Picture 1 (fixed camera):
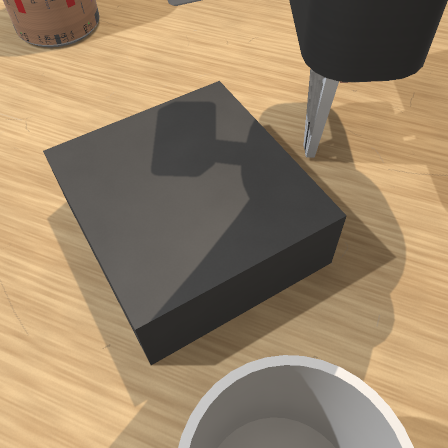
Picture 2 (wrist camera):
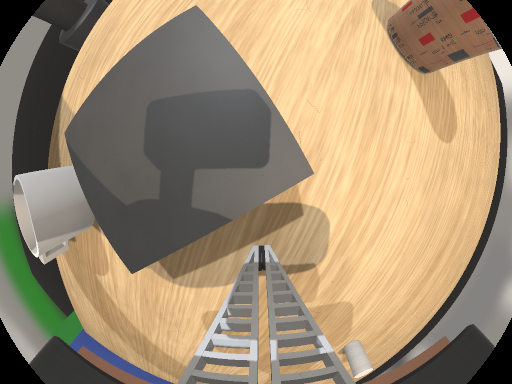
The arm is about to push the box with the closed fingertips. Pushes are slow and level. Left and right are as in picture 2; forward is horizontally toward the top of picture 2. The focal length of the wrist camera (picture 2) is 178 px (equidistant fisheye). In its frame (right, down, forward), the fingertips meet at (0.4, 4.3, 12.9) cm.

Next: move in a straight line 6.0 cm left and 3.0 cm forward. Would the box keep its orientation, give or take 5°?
No.

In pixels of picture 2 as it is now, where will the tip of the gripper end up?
(180, 209)

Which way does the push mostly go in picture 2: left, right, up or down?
left
